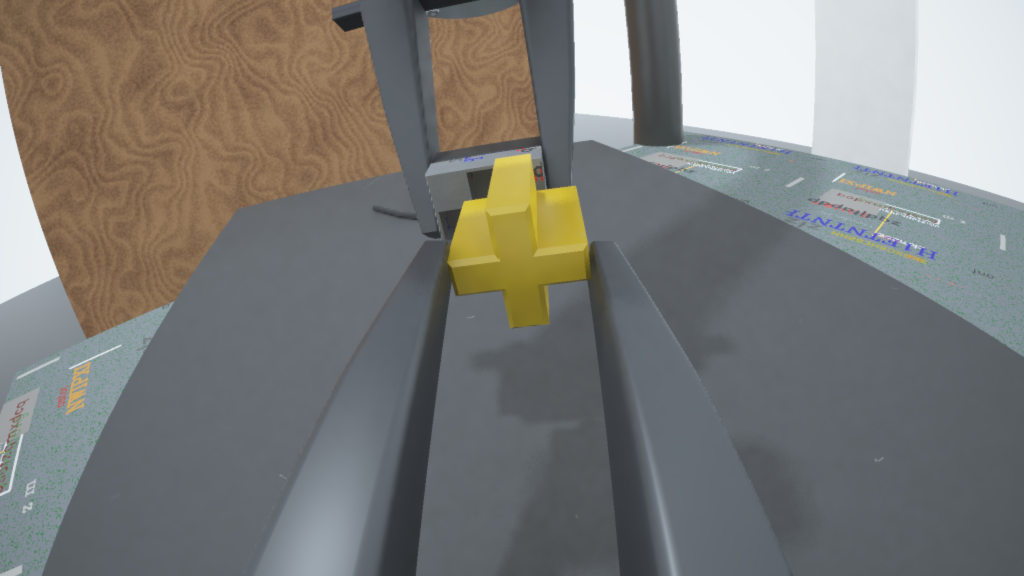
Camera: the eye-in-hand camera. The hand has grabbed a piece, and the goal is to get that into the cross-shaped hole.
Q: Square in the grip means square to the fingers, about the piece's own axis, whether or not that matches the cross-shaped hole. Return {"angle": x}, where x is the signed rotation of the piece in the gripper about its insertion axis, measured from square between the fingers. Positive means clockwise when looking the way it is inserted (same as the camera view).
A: {"angle": -9}
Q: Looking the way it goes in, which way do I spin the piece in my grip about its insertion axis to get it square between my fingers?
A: Clockwise
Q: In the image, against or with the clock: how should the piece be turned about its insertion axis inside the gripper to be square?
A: with the clock
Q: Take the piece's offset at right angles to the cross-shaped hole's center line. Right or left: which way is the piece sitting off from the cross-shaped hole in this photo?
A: right
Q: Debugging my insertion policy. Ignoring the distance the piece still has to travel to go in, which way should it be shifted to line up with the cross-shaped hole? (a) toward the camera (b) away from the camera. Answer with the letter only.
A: b
